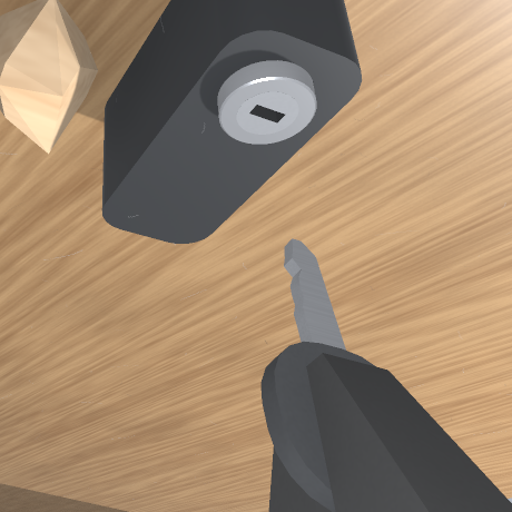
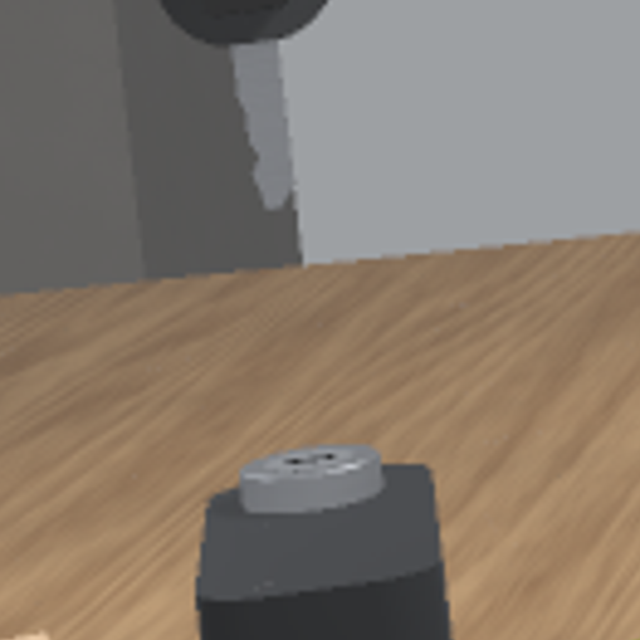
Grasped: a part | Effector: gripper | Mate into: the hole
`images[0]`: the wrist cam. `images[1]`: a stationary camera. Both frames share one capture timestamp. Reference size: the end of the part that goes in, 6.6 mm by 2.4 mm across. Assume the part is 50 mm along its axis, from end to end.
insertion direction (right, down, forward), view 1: [0.04, -0.85, 0.52]
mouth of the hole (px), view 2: x=309, y=460
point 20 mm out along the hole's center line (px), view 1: x=277, y=189

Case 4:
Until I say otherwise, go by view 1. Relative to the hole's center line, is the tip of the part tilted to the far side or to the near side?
far side

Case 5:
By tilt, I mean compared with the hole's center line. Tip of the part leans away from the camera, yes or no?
Yes
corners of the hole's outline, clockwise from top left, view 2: x=284, y=461, x=334, y=454, x=334, y=458, x=283, y=465
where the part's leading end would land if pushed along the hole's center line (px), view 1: x=272, y=102
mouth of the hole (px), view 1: x=267, y=113

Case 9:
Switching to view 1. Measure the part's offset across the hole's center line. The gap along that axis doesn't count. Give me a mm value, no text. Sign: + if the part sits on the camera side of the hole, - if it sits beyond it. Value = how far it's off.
2.9

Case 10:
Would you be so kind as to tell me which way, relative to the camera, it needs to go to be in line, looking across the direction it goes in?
Away from the camera
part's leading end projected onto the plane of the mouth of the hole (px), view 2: x=302, y=456
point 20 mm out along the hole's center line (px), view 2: x=292, y=316
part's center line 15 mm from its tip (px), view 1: x=312, y=310
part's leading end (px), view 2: x=274, y=208

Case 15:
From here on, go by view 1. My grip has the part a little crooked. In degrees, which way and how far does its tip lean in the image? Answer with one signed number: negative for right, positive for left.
6°
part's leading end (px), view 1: x=292, y=244

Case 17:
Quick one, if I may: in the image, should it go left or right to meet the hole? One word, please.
left
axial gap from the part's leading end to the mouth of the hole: 34.7 mm
